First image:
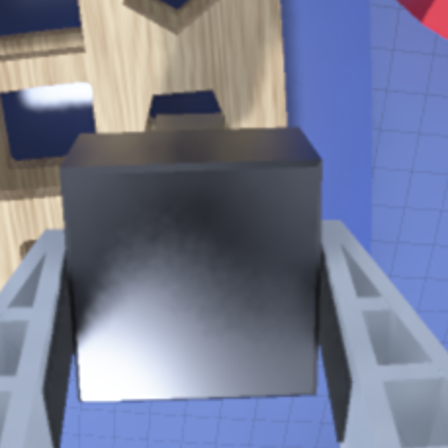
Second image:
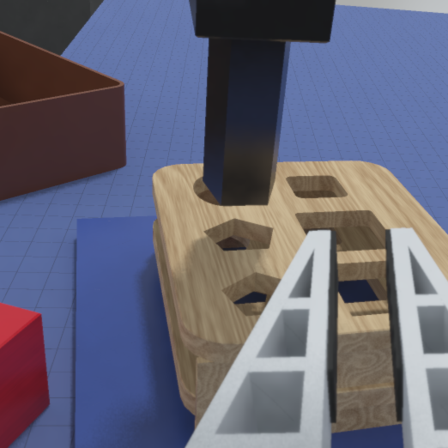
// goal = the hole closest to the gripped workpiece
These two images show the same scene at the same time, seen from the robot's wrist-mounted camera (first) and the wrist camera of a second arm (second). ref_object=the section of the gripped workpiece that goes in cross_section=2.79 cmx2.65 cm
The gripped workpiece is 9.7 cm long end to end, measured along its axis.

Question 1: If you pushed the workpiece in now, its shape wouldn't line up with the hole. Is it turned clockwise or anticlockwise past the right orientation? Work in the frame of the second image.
It's turned clockwise past it.

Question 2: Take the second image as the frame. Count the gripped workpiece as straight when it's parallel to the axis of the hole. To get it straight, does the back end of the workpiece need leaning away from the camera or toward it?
Away from the camera

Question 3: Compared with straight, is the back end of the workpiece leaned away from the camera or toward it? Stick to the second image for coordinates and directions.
Toward the camera

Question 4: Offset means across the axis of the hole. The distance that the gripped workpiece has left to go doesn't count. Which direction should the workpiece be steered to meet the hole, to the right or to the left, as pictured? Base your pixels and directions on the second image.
It should be steered to the right.

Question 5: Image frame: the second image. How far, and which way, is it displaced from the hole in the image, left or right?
1.0 mm left

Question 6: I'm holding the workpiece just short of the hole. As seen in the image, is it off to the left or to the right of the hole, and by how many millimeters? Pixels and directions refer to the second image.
To the left, 1.0 mm

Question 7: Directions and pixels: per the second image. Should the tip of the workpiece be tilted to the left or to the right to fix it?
The tip should be tilted to the right.

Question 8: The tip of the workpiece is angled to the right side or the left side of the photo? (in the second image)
It is angled to the left side.

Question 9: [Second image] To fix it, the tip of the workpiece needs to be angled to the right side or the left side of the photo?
It needs to be angled to the right side.
